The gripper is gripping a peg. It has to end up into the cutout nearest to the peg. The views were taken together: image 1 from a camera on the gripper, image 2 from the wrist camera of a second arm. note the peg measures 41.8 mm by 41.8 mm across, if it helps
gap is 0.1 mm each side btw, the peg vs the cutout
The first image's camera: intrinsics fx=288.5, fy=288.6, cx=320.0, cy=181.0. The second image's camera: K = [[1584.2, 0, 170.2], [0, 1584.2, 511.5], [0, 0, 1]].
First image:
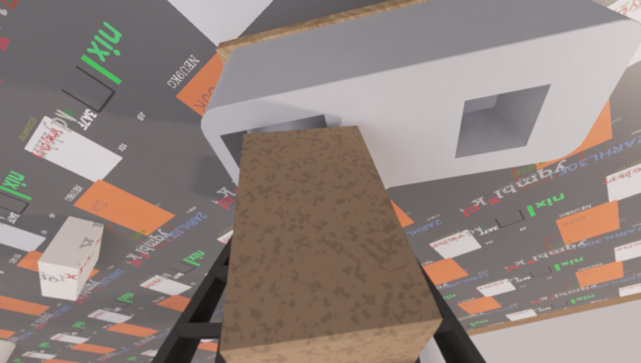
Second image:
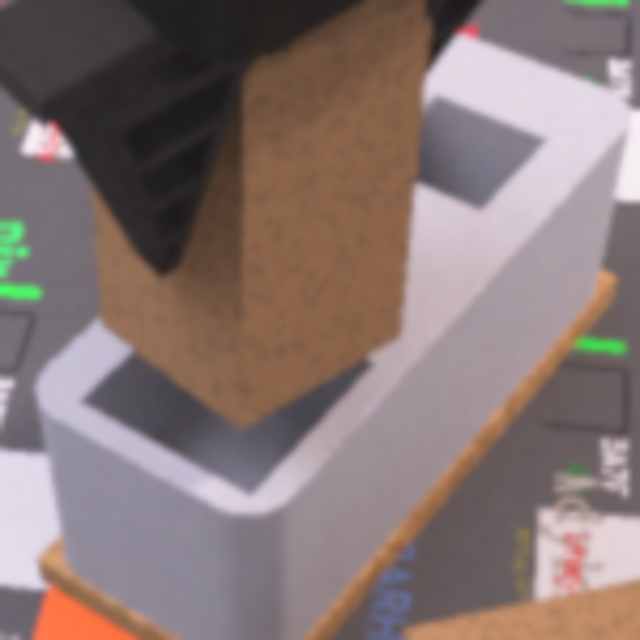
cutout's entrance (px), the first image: (286, 163)
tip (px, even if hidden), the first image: (303, 171)
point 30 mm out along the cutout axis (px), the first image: (282, 220)
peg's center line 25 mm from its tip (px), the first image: (310, 216)
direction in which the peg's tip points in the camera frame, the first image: [-0.13, -0.67, 0.73]
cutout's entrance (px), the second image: (227, 382)
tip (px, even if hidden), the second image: (250, 335)
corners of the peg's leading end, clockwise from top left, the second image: (108, 330), (257, 253), (394, 340), (241, 429)
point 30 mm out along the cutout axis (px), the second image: (224, 269)
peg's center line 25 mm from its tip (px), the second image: (251, 228)
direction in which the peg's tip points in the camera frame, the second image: [0.02, 0.72, 0.69]
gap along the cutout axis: 6.7 mm
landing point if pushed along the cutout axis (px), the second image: (250, 359)
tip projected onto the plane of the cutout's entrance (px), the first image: (303, 160)
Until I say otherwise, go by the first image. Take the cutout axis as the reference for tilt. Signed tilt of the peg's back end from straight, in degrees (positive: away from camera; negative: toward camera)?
-5°
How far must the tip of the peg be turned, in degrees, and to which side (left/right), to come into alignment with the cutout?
5 degrees, right
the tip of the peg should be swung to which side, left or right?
right
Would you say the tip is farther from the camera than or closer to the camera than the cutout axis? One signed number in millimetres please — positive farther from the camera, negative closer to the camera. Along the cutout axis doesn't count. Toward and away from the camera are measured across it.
-2.3
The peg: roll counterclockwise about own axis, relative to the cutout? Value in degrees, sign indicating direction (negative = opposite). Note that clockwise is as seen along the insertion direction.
-12
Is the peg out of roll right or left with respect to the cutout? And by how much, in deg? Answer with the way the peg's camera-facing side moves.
12° right
